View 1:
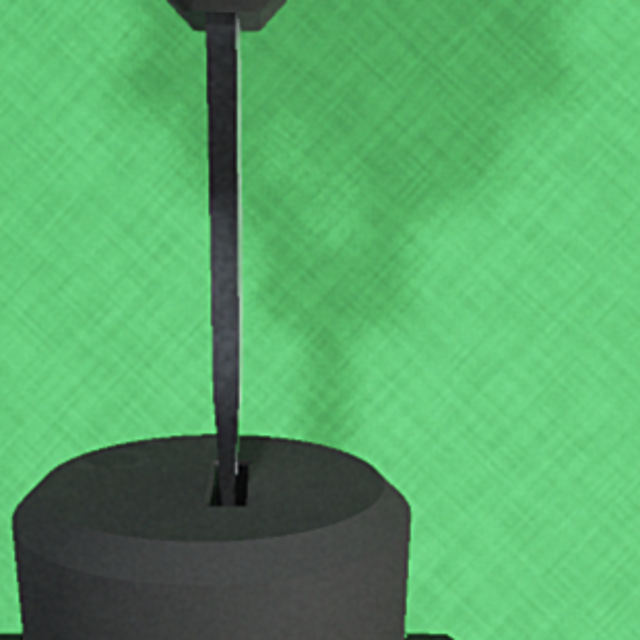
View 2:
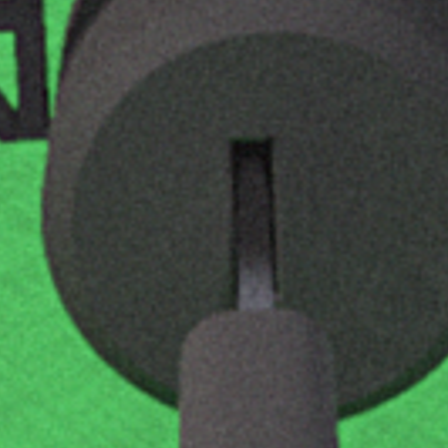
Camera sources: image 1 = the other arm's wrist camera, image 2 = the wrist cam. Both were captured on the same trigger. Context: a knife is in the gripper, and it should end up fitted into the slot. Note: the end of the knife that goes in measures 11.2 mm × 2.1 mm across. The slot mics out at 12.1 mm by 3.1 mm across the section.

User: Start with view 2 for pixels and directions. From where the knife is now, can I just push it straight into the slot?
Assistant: Yes. It's lined up and straight, so slide it straight in.

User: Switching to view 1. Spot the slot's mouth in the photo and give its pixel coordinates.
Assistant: [230, 481]

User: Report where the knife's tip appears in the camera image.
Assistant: [229, 471]

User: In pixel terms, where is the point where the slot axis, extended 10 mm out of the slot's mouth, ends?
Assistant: [228, 367]

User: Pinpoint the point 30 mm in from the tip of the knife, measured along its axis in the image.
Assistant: [225, 91]

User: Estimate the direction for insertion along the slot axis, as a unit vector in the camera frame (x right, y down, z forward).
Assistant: [0.00, 0.93, 0.36]

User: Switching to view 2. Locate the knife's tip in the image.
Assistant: [254, 225]

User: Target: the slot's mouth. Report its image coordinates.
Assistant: [254, 220]

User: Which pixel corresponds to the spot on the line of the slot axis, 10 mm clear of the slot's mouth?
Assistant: [255, 271]

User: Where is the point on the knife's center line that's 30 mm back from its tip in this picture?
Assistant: [258, 393]

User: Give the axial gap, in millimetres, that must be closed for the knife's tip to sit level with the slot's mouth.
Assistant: 1 mm

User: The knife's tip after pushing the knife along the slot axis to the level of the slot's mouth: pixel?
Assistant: [254, 220]

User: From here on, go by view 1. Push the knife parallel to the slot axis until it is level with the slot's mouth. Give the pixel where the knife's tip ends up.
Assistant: [230, 481]
